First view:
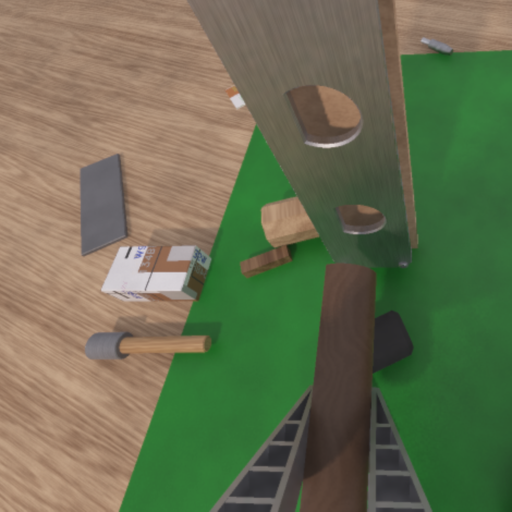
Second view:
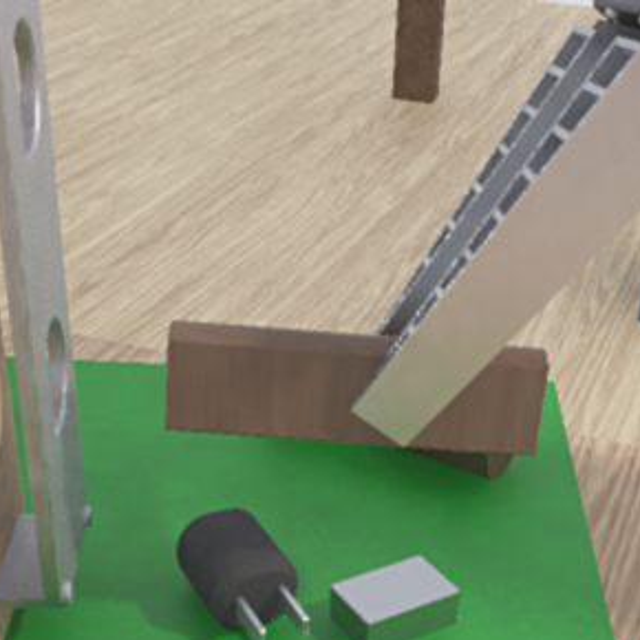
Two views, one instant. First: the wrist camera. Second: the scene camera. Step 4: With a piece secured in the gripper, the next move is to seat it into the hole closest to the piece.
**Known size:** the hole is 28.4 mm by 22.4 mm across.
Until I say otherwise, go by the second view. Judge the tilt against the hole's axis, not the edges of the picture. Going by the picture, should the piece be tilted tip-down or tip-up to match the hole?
tip-down
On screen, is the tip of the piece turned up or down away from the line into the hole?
up
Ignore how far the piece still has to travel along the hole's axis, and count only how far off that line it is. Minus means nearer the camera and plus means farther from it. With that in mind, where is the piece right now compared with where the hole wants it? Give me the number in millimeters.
-3.1 mm
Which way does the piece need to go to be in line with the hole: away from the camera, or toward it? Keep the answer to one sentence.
It needs to go away from the camera.
